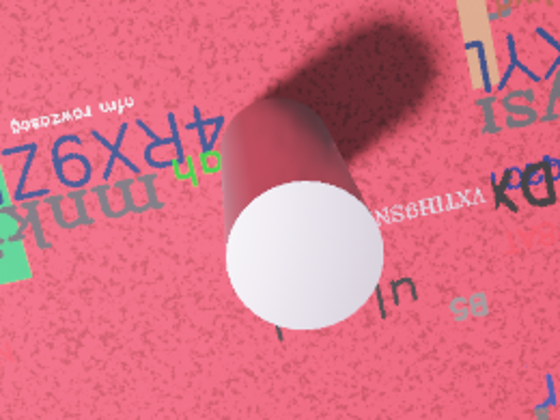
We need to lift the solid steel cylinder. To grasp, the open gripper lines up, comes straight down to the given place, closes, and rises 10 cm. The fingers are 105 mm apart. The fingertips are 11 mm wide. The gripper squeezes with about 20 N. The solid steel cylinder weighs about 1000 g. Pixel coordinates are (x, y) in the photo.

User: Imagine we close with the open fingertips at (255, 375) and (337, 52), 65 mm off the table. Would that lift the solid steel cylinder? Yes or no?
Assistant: Yes
